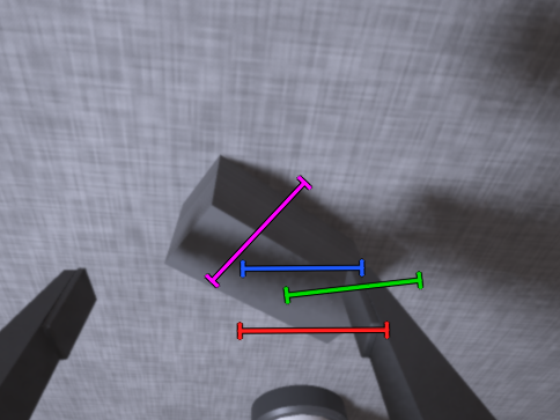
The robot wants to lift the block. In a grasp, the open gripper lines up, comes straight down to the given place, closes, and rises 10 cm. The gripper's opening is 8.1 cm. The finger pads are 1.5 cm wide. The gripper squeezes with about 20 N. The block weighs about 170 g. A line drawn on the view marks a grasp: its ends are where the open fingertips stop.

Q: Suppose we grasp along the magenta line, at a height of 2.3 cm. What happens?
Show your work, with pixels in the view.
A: Open fingertips: (212, 280) and (304, 182)
Way in: clear.
The fingers overlap it by 2.6 cm from their tips.
Width at the pads: 3.8 cm
Once gripped, the pads press on it head-on.
Weight: about 170 g
Center of mass: (274, 250), 1.4 cm horizontally from the middle of where it's gripped
The pads can hold that.
Answer: It's held firmly, and lifts cleanly.
